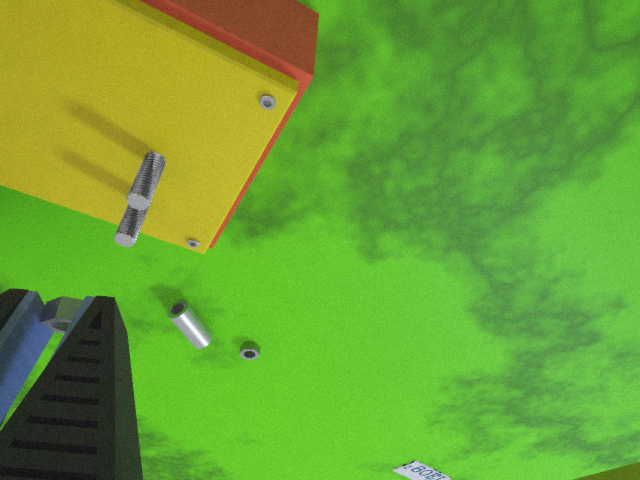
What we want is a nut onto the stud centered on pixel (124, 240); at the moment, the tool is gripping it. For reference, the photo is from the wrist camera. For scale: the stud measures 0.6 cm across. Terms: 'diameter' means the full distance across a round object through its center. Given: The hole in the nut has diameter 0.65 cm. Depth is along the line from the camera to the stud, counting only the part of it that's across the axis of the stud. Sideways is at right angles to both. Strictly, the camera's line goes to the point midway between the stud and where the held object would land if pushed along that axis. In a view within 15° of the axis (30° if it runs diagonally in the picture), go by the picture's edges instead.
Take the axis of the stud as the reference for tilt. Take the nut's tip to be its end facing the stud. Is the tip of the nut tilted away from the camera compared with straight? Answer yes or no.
no
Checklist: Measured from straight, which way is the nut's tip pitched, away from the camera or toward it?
The tip is pitched 8° toward the camera.
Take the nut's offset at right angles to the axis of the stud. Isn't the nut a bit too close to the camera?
Yes
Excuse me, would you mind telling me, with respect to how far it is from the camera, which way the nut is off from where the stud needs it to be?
Too near the camera
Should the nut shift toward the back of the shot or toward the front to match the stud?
Toward the back
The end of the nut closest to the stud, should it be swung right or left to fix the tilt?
It should be swung right.
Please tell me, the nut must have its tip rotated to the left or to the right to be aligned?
To the right.
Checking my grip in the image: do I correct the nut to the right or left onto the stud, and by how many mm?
Right, 4.6 mm
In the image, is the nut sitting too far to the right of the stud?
No
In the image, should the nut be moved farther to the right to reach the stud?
Yes
